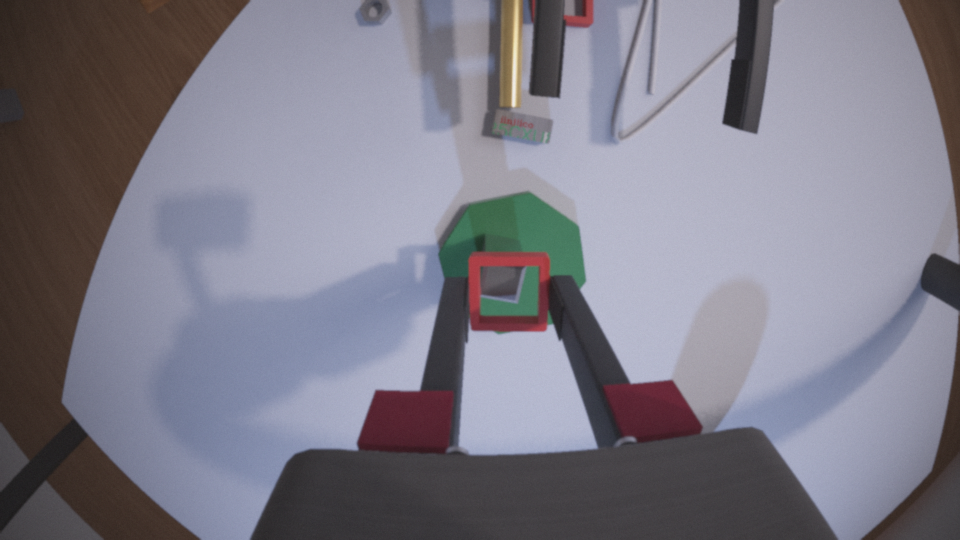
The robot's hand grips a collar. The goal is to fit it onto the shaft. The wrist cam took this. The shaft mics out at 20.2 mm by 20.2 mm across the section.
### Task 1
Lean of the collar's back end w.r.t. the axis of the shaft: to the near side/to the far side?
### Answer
near side
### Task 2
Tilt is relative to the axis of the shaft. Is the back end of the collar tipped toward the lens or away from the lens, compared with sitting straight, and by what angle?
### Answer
Toward the lens, 4.3°
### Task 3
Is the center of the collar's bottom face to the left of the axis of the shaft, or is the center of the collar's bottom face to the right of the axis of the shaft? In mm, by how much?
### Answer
right, 3 mm
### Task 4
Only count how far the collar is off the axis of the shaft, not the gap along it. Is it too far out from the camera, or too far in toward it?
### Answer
Too far out from the camera, 1 mm.
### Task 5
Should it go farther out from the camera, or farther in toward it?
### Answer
Farther in toward the camera, 1 mm.
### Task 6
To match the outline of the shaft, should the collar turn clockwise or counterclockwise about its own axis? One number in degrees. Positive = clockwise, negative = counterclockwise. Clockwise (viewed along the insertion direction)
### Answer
11.5
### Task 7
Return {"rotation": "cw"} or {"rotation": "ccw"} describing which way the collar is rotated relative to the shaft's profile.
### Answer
{"rotation": "ccw"}
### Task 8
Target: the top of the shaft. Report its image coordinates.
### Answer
[502, 282]
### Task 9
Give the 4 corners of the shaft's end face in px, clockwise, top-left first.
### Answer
[488, 263], [522, 269], [514, 300], [482, 295]
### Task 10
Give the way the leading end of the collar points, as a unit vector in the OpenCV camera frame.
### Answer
[0.07, -0.27, 0.96]
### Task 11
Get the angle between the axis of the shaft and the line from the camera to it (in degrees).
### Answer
21.4°
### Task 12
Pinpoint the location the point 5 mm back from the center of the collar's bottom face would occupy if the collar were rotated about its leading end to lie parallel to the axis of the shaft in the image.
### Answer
[509, 292]
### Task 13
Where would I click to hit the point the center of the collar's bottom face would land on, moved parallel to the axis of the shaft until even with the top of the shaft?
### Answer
[508, 283]
